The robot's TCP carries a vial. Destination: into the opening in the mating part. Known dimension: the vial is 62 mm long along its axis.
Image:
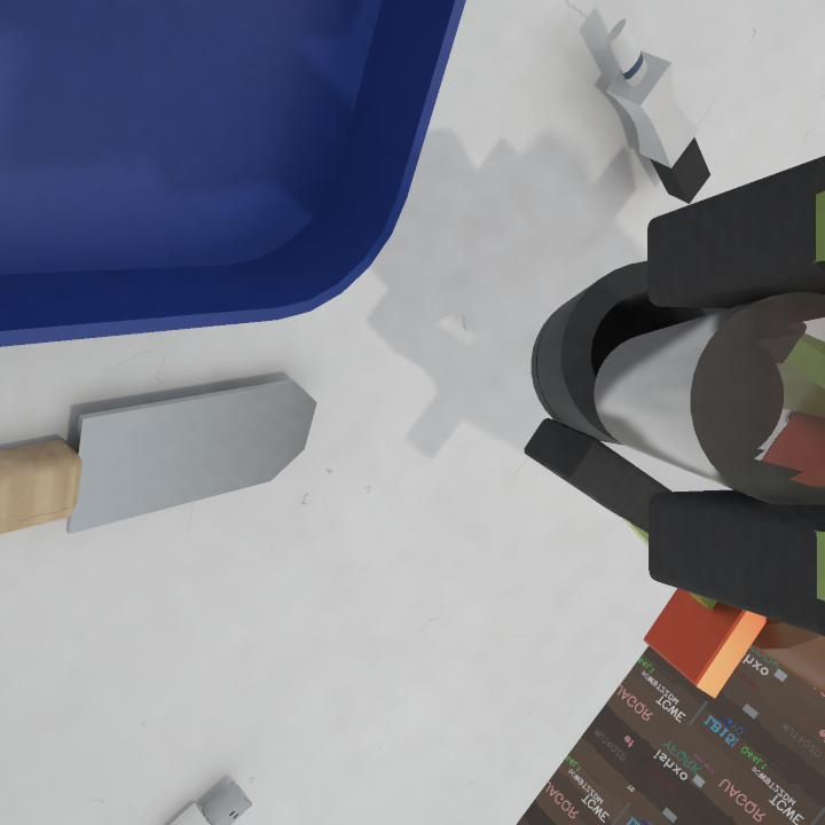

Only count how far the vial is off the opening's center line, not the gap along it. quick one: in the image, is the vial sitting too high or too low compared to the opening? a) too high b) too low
b

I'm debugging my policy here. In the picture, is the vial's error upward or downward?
Downward

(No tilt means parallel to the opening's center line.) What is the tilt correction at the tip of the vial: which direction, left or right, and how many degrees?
Left, 4°

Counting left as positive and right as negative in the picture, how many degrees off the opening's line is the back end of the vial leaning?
4°

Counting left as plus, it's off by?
2.2 mm

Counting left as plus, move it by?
-2.2 mm

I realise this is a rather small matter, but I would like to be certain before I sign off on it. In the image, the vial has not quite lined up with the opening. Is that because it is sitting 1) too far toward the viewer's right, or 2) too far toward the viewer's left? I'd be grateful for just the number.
2
